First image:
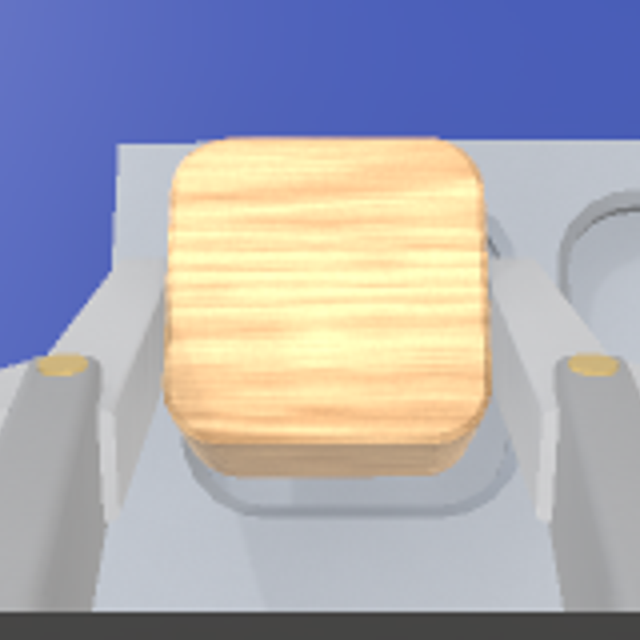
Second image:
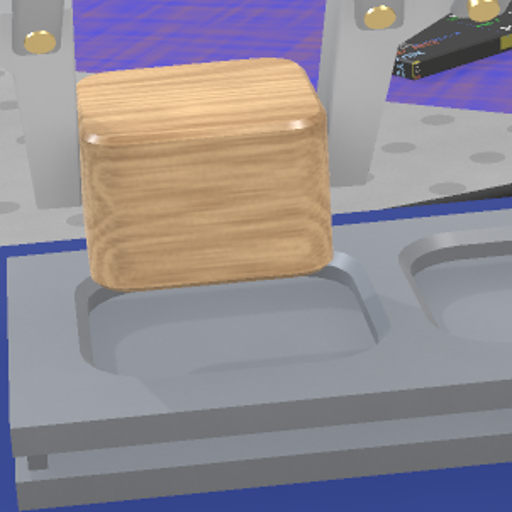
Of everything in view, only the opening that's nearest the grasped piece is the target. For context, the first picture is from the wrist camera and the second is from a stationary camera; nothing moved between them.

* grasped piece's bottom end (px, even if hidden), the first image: (330, 339)
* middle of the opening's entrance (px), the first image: (352, 348)
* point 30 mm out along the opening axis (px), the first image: (351, 285)
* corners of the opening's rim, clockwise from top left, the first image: (202, 205), (501, 202), (514, 503), (192, 504)
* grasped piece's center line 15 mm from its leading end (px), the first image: (328, 308)
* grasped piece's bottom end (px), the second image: (205, 243)
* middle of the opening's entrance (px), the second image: (227, 308)
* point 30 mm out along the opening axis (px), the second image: (215, 136)
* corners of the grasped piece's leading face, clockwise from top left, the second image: (88, 216), (300, 196), (333, 273), (99, 295)
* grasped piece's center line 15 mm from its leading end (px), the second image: (199, 156)
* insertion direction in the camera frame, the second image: [0.08, 0.94, 0.32]
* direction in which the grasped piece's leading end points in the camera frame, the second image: [0.08, 0.94, 0.32]
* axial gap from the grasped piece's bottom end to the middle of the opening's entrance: 13 mm
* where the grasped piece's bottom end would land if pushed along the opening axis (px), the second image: (210, 314)
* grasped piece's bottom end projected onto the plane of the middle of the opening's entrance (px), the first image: (331, 362)

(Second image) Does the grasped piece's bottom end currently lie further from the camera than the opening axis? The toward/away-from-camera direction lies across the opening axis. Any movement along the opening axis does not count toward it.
no

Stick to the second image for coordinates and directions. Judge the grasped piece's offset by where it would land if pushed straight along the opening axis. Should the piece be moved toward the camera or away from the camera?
away from the camera
